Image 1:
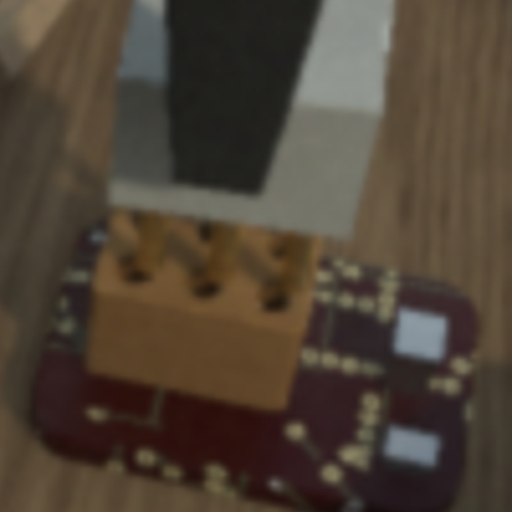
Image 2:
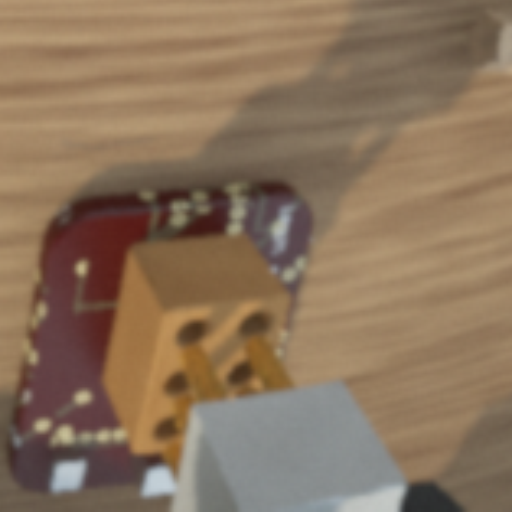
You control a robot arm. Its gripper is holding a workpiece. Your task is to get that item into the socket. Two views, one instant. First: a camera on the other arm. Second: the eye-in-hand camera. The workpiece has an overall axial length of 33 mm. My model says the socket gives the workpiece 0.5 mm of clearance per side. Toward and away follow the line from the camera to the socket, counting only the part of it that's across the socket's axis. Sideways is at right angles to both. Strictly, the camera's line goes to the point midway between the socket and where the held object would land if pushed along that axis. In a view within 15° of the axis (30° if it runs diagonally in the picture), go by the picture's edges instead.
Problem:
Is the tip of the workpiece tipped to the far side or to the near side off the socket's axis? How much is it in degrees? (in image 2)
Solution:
3 degrees to the far side
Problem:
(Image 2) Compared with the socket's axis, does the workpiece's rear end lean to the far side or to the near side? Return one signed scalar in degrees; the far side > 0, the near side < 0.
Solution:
-3
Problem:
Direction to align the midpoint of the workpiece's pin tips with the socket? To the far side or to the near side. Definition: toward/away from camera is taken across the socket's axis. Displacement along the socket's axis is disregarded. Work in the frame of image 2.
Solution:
Near side
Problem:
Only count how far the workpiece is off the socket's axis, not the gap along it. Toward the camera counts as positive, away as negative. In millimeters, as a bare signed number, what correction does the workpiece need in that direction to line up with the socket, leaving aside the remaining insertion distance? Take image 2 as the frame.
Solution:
1
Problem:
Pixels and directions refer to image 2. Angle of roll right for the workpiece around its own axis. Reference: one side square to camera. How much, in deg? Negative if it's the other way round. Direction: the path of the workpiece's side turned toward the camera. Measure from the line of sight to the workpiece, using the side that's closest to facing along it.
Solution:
25
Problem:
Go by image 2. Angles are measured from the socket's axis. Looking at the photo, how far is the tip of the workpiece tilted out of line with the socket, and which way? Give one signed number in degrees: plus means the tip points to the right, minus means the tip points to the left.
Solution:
2°
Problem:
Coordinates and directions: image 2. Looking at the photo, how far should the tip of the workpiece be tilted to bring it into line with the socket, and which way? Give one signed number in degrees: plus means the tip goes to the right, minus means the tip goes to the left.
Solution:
-2°
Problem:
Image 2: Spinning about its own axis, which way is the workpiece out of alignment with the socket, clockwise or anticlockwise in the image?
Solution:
It's out anticlockwise.
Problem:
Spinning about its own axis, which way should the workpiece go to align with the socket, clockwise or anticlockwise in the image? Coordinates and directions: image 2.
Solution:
It should go clockwise.
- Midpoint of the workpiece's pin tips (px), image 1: (225, 246)
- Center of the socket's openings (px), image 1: (209, 256)
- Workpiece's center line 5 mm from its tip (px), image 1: (229, 217)
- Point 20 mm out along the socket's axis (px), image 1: (232, 129)
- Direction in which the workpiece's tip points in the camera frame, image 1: [-0.01, 0.54, 0.84]
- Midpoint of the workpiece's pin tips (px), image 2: (215, 400)
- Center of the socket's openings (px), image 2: (212, 379)
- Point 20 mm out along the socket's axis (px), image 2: (270, 482)
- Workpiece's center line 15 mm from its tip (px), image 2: (251, 476)
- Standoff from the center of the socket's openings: 2 mm
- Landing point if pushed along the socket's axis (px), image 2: (209, 388)
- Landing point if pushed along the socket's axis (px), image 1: (222, 259)
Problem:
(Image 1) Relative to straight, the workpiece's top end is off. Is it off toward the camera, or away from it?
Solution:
toward
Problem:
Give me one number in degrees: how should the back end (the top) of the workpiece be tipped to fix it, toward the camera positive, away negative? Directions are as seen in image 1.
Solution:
-3°
